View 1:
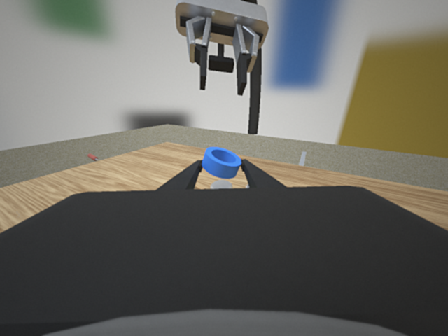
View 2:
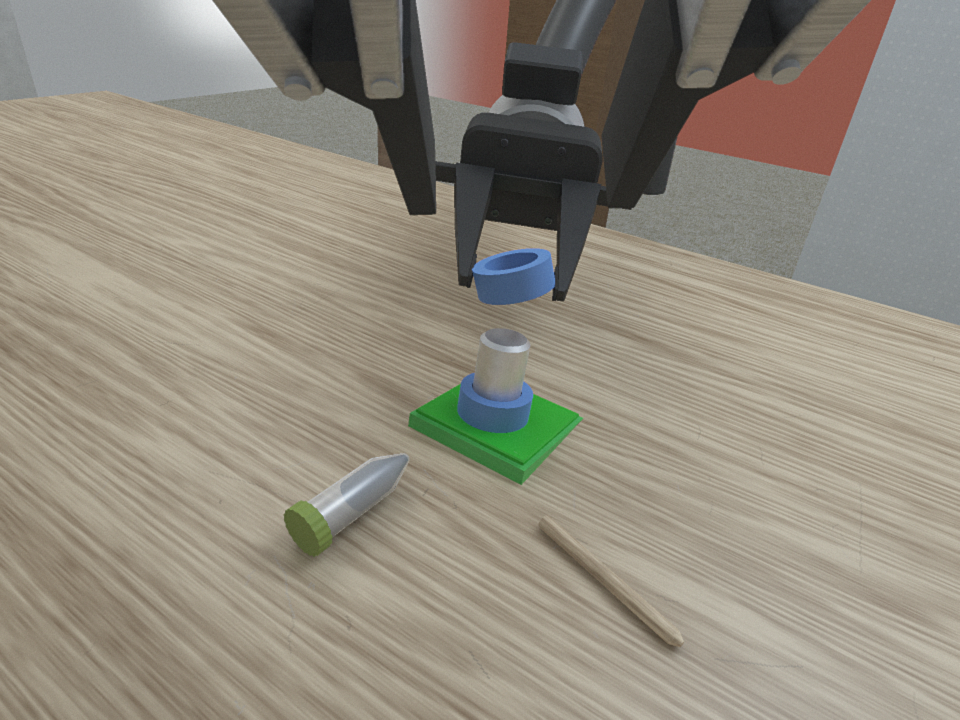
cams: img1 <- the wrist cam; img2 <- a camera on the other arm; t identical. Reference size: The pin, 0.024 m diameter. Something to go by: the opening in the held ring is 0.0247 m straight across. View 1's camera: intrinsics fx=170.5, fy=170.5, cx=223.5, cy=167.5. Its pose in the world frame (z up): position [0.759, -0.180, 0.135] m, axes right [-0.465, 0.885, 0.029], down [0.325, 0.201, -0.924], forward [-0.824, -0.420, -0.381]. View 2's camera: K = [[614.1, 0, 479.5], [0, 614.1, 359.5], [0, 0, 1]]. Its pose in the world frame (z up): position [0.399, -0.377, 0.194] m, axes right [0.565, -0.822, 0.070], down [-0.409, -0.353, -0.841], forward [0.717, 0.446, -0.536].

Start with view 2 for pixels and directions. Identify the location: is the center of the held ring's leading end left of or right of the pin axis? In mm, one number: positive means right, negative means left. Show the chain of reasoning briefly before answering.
Leading end at (516, 290), pin at (506, 337)
Gap along the axis ≈ 22.3 mm
Pushed straight on, it lands at (508, 334)
Its miss has a component of 2.4 px right
Scale that way ≈ 2.12 px/mm
Offset = 2.4 / 2.12 = 1.1 mm
So: 1.1
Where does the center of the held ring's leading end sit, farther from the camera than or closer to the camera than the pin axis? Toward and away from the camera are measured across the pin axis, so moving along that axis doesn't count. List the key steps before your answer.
View 2: leading end at (516, 290), pin at (506, 337)
View 1: leading end at (219, 168), pin at (221, 184)
Let g be the gap along the axis, d the offset away from view 2's camera, and s the offset to the right in view 2
s ≈ 1.1 mm
In view 2 it looks 22.0 mm out along the axis: 0.91 g + 0.41 d = 22.0
In view 1 it looks 16.4 mm out along the axis: 0.83 g - 0.56 d + 0.02 s = 16.4
Solving: g = 22.4 mm, d = 3.9 mm
So: Farther
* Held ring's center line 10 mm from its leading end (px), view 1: (222, 159)
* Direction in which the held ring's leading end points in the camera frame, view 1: [-0.32, 0.83, 0.46]
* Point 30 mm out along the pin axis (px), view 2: (516, 276)
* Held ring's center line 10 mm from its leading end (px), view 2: (512, 269)
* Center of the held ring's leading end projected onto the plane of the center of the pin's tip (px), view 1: (220, 186)
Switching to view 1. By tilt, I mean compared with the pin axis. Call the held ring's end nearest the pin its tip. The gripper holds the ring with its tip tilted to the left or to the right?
The tip is tilted to the left.
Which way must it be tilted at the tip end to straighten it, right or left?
right
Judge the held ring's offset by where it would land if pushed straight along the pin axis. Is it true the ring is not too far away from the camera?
Yes
